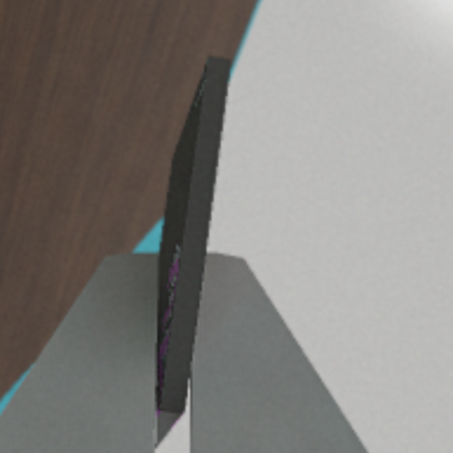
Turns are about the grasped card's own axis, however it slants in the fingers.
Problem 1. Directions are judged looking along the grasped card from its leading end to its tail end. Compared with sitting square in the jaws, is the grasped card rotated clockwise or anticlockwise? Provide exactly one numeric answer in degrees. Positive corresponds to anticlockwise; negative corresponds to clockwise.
8
